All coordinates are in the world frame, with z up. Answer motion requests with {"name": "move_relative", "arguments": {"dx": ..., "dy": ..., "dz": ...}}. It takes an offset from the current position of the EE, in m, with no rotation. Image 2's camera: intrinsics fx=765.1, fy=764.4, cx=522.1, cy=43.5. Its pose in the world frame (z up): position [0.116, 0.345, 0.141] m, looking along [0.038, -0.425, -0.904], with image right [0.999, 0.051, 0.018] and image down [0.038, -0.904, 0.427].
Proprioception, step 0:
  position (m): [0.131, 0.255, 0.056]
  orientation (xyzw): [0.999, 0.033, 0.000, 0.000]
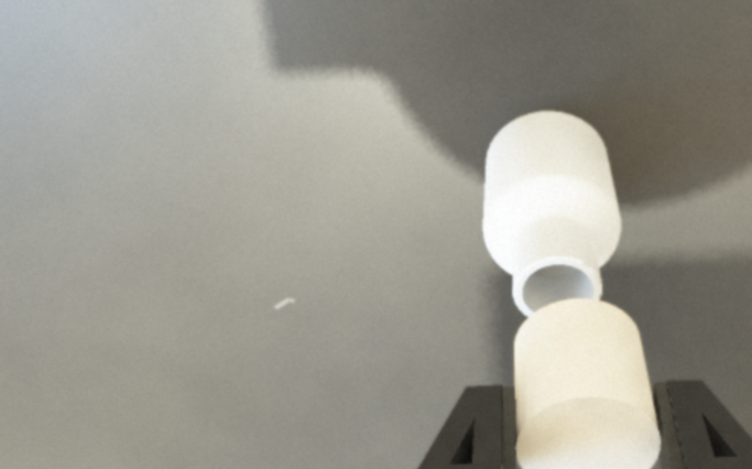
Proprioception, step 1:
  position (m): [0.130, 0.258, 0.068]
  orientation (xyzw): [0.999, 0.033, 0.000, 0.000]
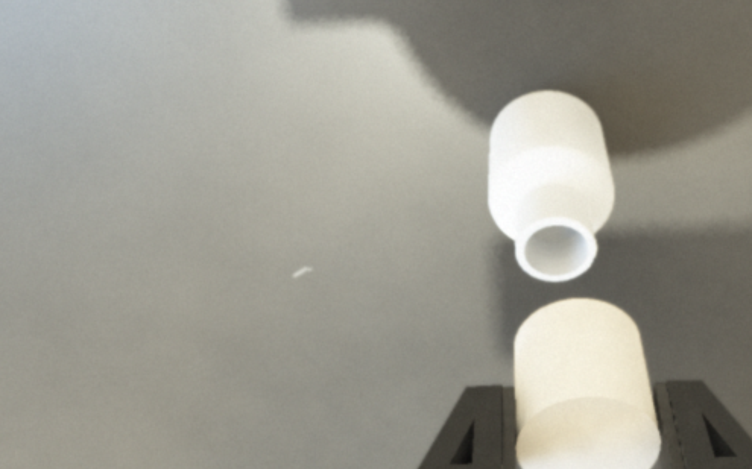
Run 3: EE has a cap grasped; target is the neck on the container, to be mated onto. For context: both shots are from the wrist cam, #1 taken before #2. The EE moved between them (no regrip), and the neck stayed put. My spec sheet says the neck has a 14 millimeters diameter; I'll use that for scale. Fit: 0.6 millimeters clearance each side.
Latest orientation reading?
[0.999, 0.033, 0.000, 0.000]

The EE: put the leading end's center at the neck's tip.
{"name": "move_relative", "arguments": {"dx": -0.002, "dy": -0.001, "dz": -0.022}}

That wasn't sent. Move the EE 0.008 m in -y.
{"name": "move_relative", "arguments": {"dx": 0.000, "dy": -0.008, "dz": 0.000}}

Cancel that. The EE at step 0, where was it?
[0.131, 0.255, 0.056]
